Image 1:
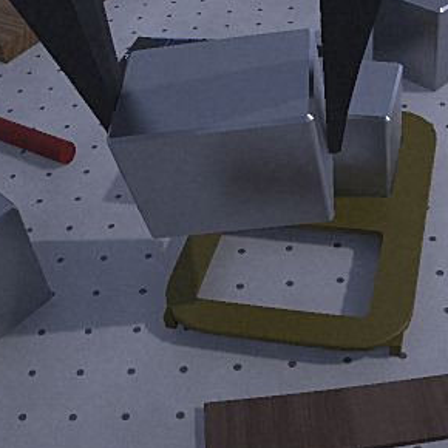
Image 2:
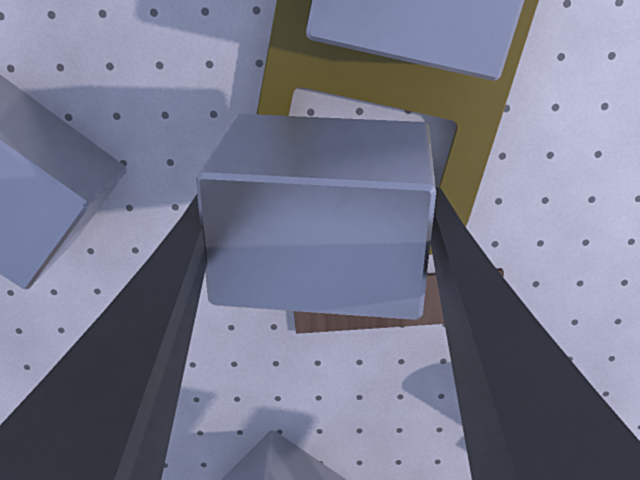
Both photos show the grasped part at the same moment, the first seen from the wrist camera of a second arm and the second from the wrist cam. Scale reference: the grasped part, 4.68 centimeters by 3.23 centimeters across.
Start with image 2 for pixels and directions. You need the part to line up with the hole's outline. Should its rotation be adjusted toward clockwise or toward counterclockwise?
It should be adjusted toward clockwise.

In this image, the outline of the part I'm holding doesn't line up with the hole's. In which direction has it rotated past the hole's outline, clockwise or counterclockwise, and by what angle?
Counterclockwise, 11°.

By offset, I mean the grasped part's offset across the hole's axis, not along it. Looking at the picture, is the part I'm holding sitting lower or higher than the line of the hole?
higher

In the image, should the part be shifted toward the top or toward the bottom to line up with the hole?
Toward the bottom

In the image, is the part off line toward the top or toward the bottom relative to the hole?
Toward the top

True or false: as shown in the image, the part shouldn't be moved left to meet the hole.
True

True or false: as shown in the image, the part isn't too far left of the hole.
False

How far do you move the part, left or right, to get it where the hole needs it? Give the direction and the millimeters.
10 mm right

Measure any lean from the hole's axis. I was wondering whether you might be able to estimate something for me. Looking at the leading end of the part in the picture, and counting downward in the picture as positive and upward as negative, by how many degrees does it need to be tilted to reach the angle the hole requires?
+9°

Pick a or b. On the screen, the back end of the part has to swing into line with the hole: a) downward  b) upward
b

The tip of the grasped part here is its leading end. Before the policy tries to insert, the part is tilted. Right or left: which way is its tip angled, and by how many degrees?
Right, 6 degrees
